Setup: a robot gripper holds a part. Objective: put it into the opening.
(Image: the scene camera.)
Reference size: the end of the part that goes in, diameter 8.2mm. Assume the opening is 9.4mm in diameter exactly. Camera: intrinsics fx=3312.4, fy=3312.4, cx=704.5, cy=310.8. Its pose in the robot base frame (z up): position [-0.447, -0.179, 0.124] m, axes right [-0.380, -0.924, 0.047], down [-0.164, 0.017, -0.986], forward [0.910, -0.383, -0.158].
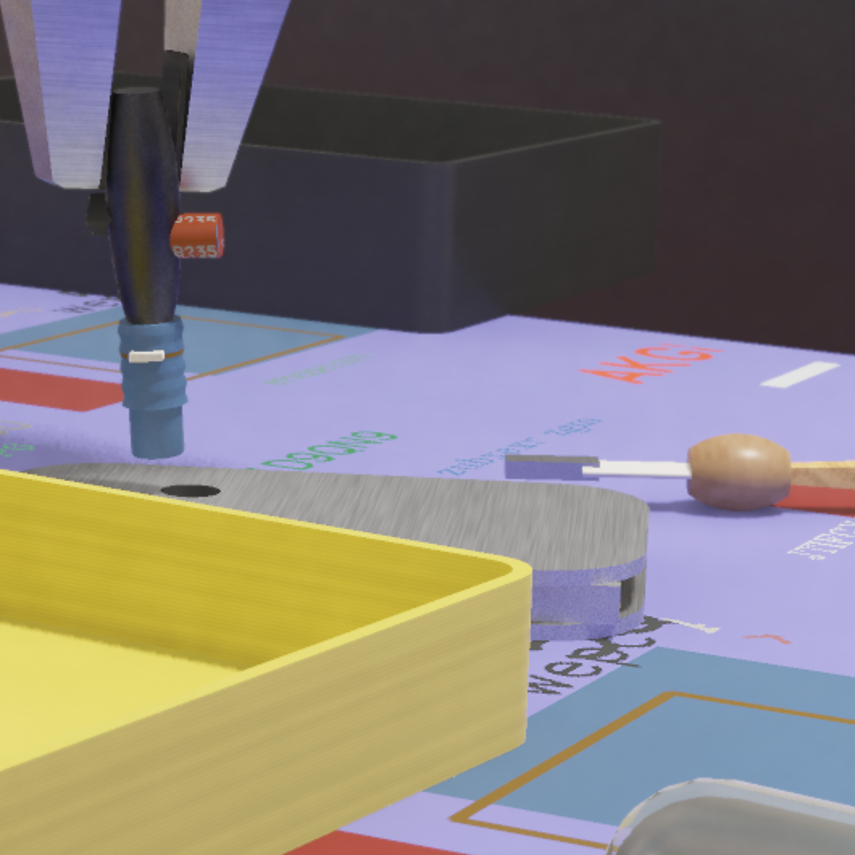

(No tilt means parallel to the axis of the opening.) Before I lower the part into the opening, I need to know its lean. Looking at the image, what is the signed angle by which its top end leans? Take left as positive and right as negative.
4.5°
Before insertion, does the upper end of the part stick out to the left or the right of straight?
left
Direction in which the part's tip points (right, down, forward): [0.02, 0.98, 0.22]
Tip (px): (158, 452)
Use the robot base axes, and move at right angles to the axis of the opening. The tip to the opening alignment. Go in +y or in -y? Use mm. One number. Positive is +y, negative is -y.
-5.2
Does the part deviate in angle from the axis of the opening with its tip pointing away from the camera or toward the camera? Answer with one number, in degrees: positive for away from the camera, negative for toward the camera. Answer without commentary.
2.7
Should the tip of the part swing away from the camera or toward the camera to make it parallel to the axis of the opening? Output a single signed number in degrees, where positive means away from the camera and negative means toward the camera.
-2.7
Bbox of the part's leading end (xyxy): [132, 446, 183, 459]
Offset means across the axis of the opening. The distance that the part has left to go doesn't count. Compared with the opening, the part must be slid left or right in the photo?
Right
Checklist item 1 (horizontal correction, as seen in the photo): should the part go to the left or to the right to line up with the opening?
Right
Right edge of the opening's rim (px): (220, 491)
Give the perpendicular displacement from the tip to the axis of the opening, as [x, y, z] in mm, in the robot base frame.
[-0.6, -5.2, 0.0]
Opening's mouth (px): (190, 490)
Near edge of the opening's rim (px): (190, 497)
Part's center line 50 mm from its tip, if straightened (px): (165, 134)
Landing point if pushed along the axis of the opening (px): (157, 491)
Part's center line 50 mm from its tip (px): (139, 136)
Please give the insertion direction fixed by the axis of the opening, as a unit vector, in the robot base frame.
[0.00, 0.00, -1.00]
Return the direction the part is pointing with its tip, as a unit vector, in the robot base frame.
[0.03, -0.09, -1.00]
